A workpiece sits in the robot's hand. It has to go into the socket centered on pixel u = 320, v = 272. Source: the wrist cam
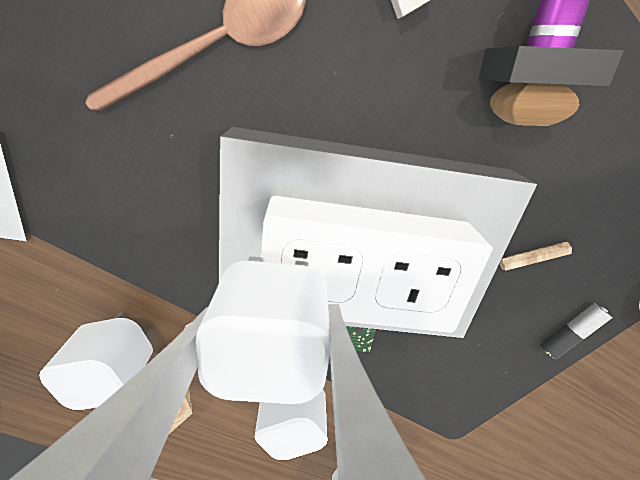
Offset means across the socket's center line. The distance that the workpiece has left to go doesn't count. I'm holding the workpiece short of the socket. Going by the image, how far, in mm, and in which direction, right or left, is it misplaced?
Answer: 21 mm, left
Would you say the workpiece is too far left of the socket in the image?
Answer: Yes
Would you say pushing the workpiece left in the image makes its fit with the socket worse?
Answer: Yes
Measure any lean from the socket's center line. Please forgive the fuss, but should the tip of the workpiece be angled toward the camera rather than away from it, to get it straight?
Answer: Yes
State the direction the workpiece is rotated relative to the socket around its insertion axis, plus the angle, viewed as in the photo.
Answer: counterclockwise, 2°
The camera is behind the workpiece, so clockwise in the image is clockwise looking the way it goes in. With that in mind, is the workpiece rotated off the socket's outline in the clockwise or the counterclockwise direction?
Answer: It's rotated off in the counterclockwise direction.
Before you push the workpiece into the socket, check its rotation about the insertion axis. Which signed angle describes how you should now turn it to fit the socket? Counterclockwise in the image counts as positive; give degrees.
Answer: -2°
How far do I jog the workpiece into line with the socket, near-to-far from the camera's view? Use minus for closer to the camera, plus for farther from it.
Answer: -3 mm
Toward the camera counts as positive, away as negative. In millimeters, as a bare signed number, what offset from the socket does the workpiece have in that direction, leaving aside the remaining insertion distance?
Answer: -3
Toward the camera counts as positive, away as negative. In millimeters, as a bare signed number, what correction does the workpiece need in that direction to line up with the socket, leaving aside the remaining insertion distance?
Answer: 3
